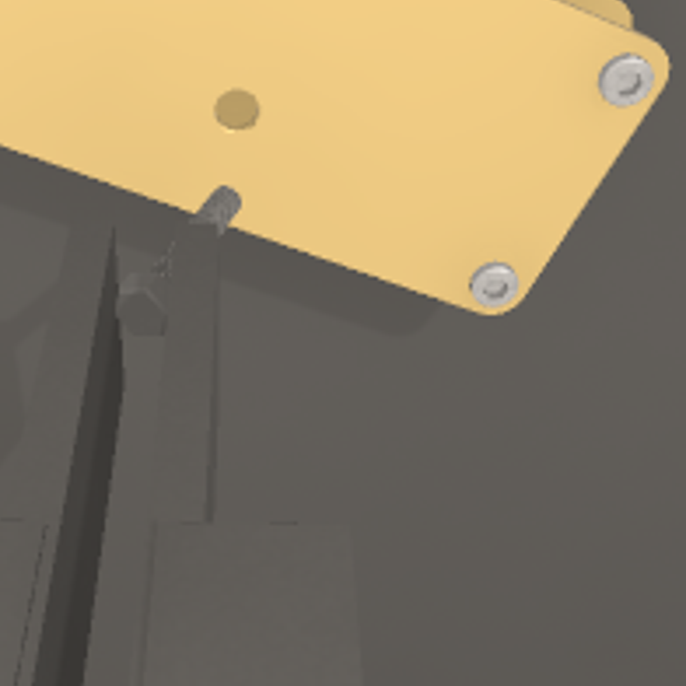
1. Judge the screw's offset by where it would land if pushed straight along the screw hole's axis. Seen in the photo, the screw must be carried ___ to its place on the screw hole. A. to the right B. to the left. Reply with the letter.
A
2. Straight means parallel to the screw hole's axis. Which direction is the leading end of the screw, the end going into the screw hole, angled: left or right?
right
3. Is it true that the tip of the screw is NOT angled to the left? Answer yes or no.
yes
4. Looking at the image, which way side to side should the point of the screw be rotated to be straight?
Left
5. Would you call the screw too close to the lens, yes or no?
No
